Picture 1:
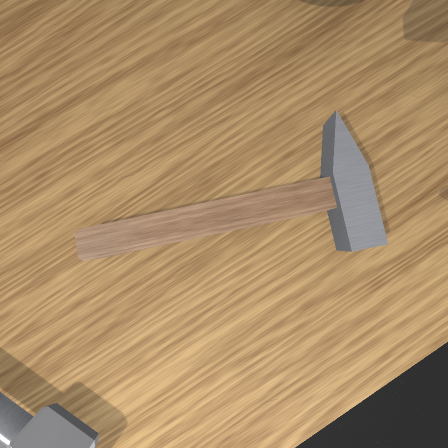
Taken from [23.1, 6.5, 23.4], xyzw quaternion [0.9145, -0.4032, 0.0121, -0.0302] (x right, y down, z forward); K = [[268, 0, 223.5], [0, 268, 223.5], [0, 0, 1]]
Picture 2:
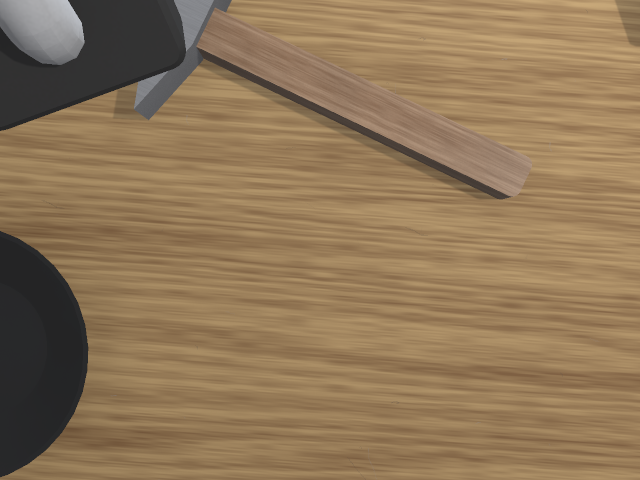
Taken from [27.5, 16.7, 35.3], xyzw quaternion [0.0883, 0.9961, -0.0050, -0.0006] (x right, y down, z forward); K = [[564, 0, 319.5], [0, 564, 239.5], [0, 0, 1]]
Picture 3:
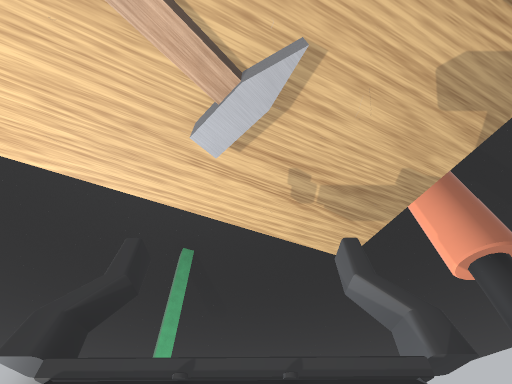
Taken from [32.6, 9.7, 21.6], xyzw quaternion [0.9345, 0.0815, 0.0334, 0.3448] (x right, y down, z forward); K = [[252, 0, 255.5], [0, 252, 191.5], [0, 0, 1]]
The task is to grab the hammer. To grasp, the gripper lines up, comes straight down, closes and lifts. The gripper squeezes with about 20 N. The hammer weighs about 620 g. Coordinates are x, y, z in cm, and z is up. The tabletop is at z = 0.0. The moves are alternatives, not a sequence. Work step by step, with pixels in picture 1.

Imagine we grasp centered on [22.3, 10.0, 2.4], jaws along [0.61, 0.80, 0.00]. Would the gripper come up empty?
Open fingertips: [175, 160] and [196, 279]
Their height above the table: 2.4 cm
Way in: clear.
Between the pads: nothing. They close 0.3 cm short of it.
Answer: Yes

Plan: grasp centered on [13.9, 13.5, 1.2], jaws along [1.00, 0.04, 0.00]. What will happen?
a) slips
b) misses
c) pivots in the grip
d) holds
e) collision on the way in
Open fingertips: [47, 313] and [125, 222]
Their height above the table: 1.2 cm
Way in: a finger hits the hammer at [119, 220].
Answer: e
